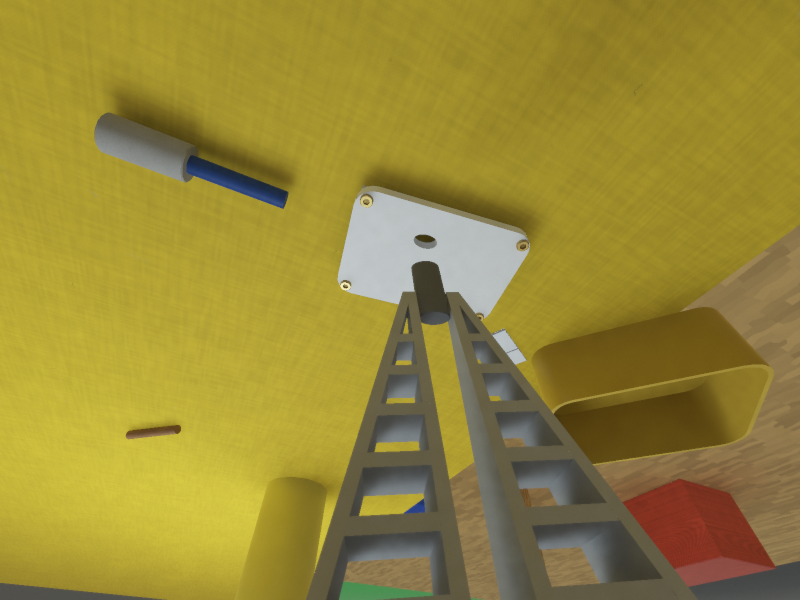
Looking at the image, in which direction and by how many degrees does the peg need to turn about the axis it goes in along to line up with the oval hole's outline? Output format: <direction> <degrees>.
clockwise 13
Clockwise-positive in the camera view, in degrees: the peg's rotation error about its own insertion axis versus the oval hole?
-13°
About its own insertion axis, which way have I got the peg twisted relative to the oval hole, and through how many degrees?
Counterclockwise, through 13 degrees.
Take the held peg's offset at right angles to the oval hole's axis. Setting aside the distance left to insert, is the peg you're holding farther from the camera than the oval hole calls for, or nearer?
Nearer
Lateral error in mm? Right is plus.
-1 mm
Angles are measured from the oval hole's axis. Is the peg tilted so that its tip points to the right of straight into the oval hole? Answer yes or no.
no
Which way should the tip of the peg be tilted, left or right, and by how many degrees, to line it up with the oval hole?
Right, 5 degrees
